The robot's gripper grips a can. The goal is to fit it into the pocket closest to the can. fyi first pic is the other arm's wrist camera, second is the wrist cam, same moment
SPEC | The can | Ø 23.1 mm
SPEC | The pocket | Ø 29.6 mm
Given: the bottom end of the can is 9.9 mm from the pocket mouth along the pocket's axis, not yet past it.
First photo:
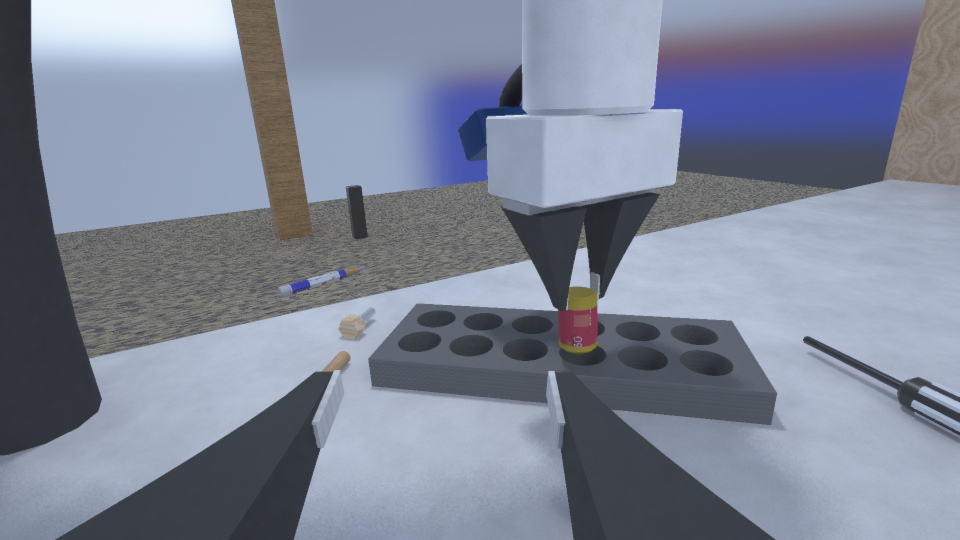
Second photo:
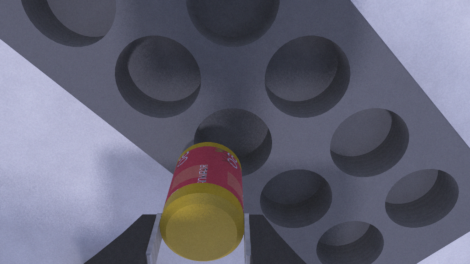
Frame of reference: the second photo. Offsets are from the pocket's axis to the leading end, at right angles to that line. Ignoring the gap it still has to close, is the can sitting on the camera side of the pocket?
No
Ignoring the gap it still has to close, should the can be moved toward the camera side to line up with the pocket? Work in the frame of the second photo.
Yes
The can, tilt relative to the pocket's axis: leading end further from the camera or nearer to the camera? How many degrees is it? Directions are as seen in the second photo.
3 degrees further
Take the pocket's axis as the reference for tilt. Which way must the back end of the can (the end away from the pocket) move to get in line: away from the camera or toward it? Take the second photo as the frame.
Away from the camera
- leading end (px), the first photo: [577, 346]
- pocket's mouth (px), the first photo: [582, 353]
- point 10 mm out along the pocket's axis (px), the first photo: [582, 339]
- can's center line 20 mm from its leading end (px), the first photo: [577, 315]
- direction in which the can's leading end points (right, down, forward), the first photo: [0.06, 0.96, 0.29]
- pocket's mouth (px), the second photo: [232, 144]
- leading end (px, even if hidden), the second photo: [209, 168]
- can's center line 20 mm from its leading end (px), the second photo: [205, 200]
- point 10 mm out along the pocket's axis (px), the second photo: [232, 157]
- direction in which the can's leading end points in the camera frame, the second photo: [-0.01, -0.40, 0.92]
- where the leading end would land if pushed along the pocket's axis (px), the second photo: [210, 155]
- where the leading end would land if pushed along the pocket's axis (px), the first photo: [577, 360]
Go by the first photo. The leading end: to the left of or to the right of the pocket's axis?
left
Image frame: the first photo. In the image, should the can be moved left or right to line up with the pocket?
Right
